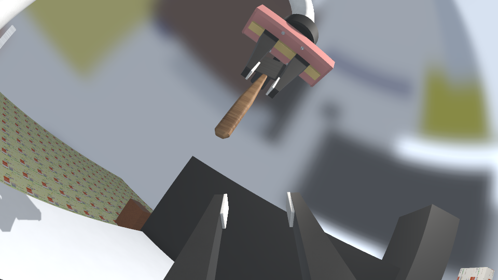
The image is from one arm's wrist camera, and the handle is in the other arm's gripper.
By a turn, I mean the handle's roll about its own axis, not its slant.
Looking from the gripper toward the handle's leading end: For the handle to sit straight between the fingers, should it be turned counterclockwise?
yes

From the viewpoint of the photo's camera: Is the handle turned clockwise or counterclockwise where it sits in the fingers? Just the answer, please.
counterclockwise

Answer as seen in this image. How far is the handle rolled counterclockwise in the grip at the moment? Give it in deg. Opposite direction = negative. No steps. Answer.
18.5
